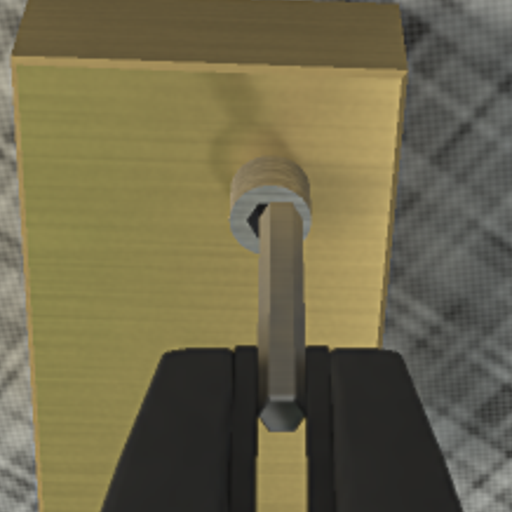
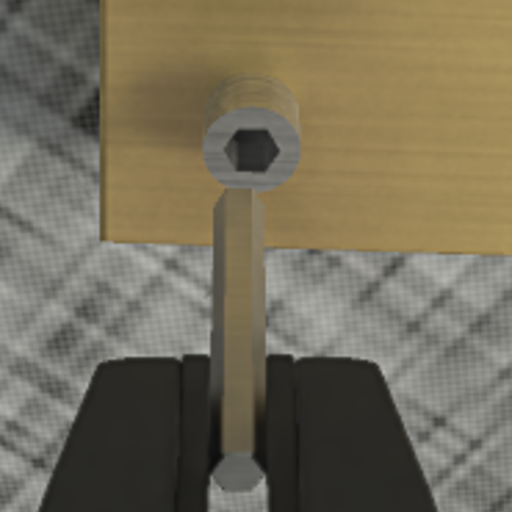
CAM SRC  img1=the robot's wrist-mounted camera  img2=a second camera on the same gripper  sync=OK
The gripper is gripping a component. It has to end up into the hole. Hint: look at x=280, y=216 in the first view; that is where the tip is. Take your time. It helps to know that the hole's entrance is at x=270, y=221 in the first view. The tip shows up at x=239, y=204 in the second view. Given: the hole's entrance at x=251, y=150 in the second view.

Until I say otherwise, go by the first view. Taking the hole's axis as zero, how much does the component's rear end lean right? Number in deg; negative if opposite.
0
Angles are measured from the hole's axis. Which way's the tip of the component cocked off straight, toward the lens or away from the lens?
Away
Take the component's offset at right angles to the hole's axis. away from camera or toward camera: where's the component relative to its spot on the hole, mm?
toward camera, 2.7 mm
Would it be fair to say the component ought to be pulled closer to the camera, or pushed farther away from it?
pushed
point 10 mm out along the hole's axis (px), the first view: x=269, y=278
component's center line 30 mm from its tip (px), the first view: x=281, y=404
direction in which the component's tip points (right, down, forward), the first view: [0.00, -0.54, 0.84]
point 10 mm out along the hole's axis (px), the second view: x=252, y=217
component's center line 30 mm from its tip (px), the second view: x=237, y=458
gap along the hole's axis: 3.7 mm
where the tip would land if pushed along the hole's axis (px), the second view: x=238, y=180
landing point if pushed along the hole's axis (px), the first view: x=281, y=196
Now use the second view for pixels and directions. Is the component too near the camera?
No
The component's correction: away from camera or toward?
Toward the camera.
